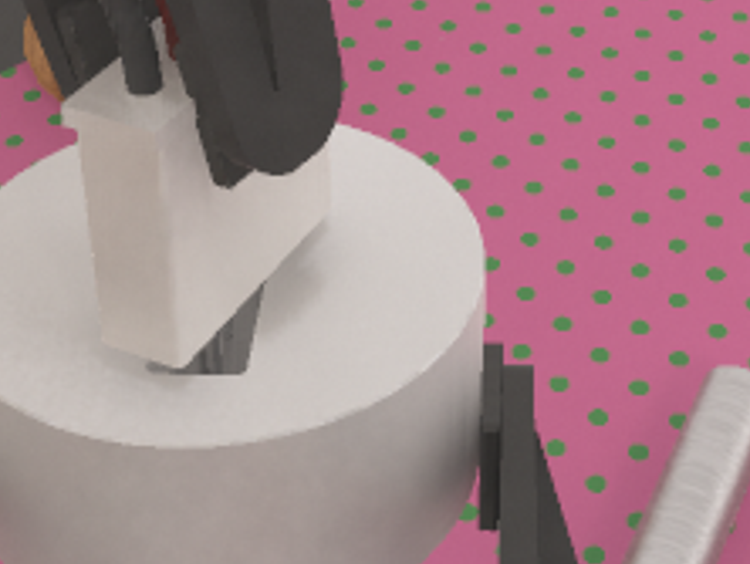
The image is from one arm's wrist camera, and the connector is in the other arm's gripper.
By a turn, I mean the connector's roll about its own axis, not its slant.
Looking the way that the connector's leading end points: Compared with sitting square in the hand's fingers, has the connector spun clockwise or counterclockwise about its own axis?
Counterclockwise

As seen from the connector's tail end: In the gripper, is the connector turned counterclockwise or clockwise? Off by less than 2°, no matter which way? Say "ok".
Counterclockwise

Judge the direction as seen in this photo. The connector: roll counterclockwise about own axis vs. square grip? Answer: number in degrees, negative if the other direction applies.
12.2
